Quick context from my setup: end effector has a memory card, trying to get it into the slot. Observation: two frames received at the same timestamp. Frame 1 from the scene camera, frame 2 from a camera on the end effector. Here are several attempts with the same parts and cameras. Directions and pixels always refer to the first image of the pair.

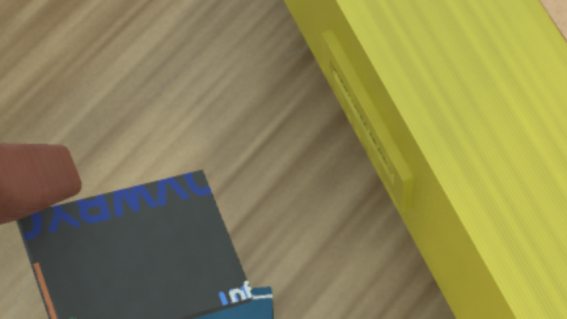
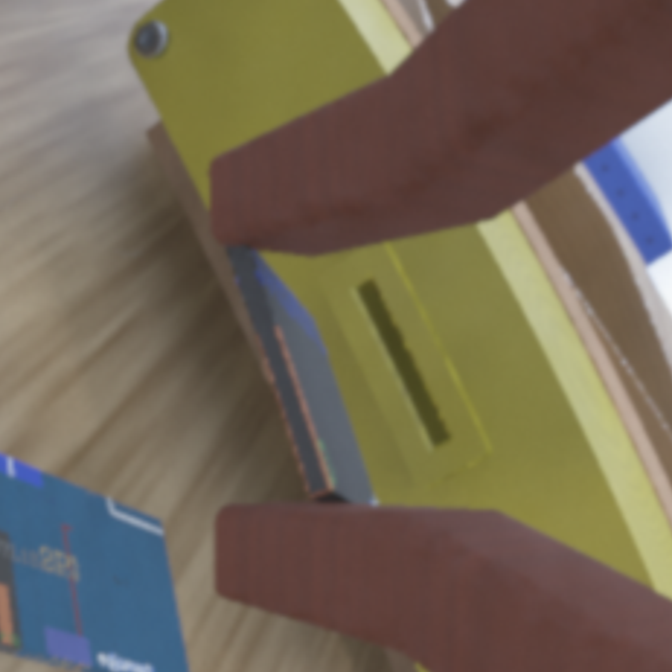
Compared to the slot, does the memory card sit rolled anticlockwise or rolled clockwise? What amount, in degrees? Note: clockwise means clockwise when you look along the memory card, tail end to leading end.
6° clockwise
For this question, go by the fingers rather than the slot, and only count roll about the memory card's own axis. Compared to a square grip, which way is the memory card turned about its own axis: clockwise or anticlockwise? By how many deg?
20° anticlockwise
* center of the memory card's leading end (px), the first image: [226, 234]
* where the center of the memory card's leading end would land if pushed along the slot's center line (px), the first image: [385, 167]

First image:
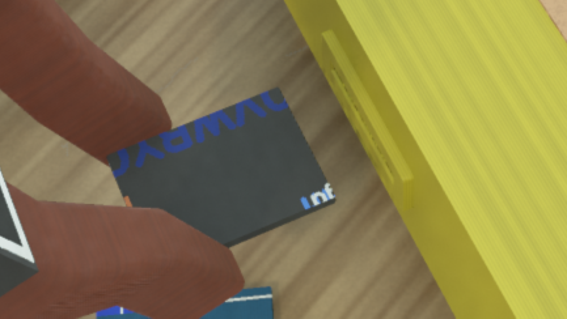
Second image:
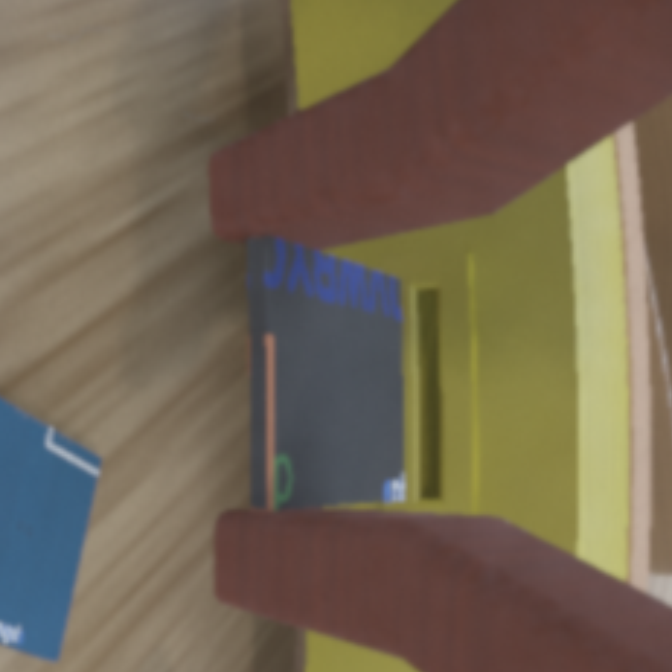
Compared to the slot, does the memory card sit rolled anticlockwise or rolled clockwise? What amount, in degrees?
0°
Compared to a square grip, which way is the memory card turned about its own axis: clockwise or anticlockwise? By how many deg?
0°
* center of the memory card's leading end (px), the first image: [306, 143]
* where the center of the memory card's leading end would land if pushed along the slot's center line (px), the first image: [361, 120]
